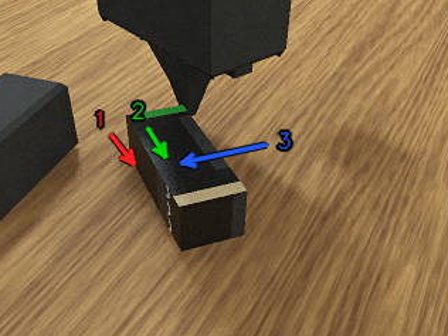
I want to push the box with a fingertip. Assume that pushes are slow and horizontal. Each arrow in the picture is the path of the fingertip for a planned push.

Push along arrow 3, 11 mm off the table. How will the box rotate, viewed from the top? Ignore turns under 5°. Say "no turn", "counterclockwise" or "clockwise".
counterclockwise
